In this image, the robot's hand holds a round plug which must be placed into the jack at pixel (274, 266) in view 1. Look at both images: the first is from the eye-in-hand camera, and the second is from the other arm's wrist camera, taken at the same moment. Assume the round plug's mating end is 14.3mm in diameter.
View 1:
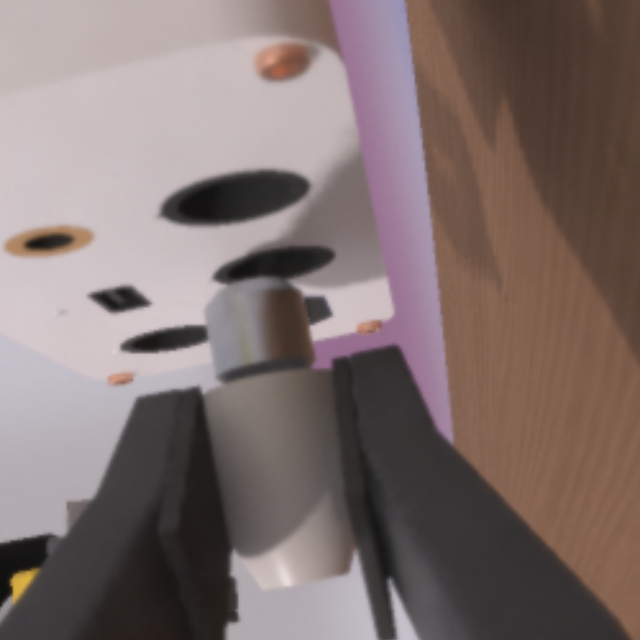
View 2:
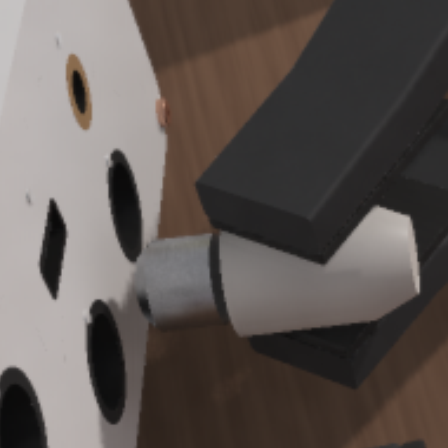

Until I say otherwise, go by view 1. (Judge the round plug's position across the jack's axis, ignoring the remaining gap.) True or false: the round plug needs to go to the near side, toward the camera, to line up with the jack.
False
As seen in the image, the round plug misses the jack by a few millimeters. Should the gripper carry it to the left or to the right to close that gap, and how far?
To the right, 4.0 mm
